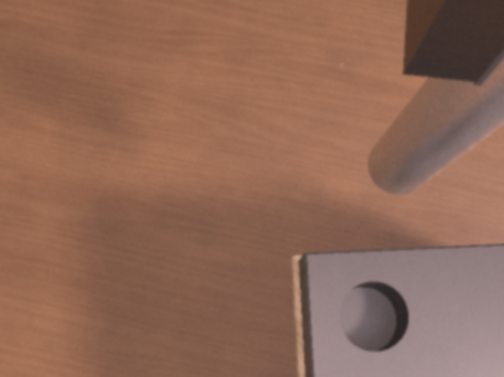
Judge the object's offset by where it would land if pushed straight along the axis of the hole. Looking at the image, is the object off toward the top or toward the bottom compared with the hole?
It's off toward the top of the image.

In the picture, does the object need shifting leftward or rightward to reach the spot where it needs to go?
It needs shifting leftward.

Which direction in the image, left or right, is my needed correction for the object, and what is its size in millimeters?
Left, 3.1 mm

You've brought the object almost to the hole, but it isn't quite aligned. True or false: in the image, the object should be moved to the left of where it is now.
True

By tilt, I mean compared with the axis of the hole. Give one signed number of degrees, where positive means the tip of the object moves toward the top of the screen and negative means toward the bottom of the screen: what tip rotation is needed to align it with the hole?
-2

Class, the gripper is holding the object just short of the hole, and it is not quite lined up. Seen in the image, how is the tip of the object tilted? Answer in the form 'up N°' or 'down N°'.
up 2°
